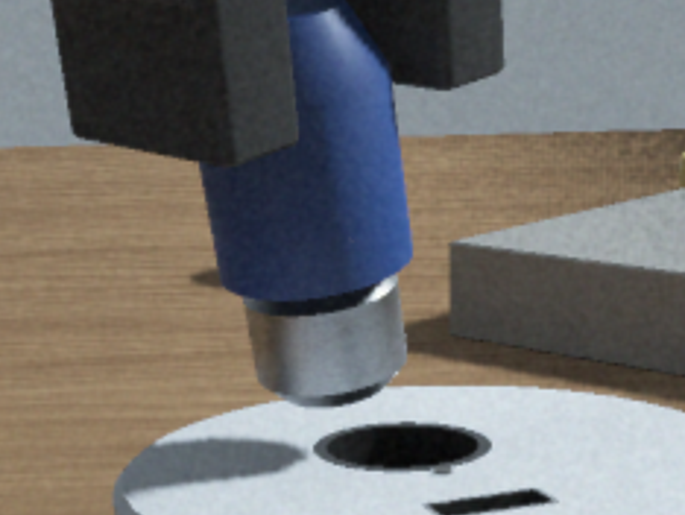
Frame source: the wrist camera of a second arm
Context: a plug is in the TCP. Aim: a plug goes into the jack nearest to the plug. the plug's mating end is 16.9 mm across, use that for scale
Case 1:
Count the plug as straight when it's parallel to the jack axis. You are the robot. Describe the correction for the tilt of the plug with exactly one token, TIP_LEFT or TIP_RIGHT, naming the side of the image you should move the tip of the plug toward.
TIP_LEFT
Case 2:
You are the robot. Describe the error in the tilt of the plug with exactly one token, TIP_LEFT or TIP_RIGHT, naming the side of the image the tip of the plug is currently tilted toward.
TIP_RIGHT
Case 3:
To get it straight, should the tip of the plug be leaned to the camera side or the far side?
Lean it 8° to the camera side.
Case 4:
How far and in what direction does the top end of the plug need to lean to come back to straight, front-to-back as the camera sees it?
8° away from the camera
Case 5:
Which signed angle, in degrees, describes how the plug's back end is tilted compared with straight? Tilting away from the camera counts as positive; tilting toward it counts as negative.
-8°
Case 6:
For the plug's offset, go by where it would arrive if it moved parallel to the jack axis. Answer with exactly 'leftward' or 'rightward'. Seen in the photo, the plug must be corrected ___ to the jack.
rightward
